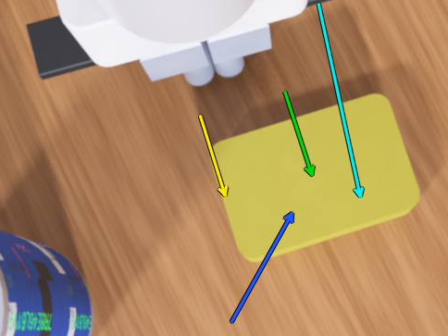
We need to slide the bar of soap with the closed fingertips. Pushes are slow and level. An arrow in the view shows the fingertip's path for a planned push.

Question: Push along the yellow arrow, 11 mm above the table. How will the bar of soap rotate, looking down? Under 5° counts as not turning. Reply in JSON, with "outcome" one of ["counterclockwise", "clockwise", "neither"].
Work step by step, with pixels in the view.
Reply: The push goes from (200, 116) to (224, 195).
In the view, it goes mostly down.
The center of mass is at (314, 179).
The push's line passes left of the center of mass.
Pushing down, left of the center of mass, turns it counterclockwise.
Answer: {"outcome": "counterclockwise"}
